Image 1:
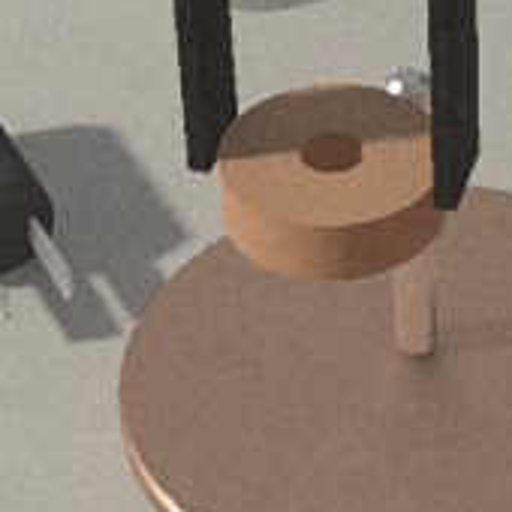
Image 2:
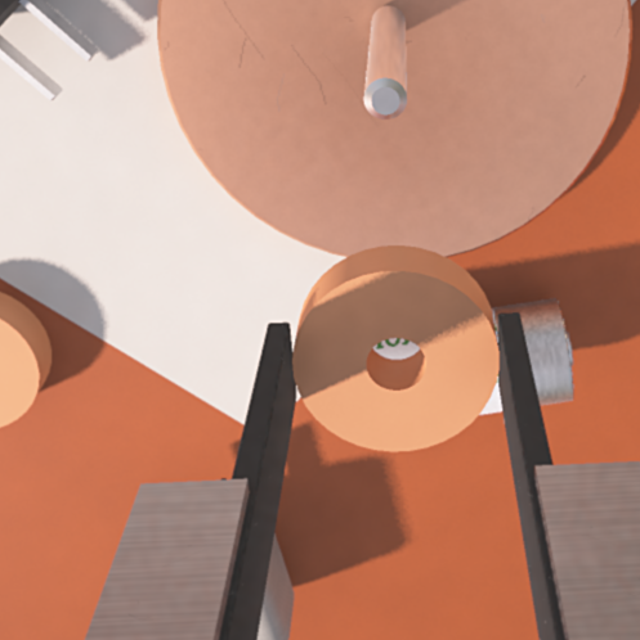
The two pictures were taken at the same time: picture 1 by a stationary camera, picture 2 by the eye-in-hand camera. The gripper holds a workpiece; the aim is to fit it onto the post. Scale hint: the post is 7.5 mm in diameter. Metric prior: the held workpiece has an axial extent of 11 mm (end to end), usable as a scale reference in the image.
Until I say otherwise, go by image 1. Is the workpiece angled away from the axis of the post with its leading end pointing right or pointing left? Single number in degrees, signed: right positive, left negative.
0
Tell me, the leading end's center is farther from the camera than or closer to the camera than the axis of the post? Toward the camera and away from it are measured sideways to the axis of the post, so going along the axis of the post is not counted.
Closer
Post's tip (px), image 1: (406,76)
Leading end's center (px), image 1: (335,207)
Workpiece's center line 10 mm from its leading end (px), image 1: (332,158)
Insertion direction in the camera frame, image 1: [0.04, 0.79, 0.62]
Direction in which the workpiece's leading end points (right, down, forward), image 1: [0.04, 0.80, 0.60]
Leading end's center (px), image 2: (396,334)
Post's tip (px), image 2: (385,101)
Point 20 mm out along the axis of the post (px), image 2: (384,138)
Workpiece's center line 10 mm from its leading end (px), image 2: (396,361)
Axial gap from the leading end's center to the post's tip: 6 mm
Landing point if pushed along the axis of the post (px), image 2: (396,319)
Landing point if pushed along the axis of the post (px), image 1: (336,235)
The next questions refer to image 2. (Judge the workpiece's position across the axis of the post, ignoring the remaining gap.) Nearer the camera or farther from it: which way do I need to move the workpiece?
Nearer the camera.
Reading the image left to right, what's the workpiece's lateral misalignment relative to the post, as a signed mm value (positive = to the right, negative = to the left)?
+3 mm
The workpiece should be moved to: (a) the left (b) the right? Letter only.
a
